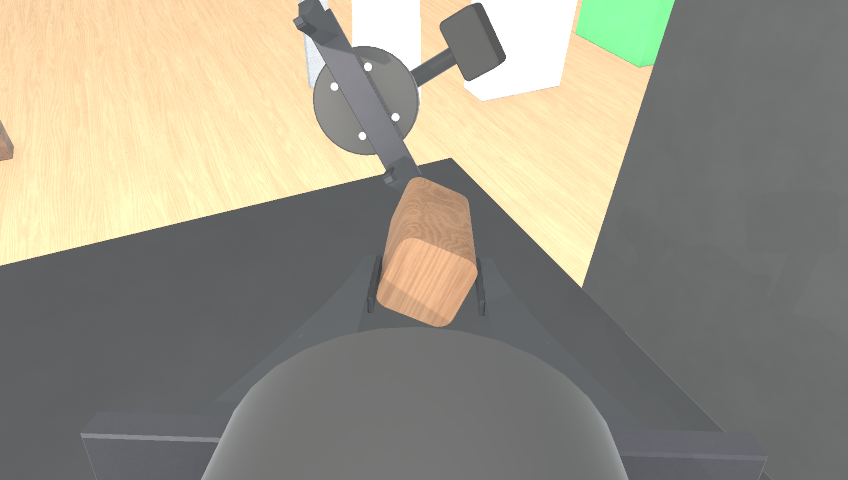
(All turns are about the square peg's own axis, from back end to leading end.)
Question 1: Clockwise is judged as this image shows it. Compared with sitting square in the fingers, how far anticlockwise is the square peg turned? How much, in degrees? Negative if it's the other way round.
-23
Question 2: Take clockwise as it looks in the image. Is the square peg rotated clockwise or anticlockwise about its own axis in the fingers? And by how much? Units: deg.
23° clockwise
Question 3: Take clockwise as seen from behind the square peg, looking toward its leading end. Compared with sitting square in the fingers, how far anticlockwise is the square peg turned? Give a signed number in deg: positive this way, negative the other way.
-23
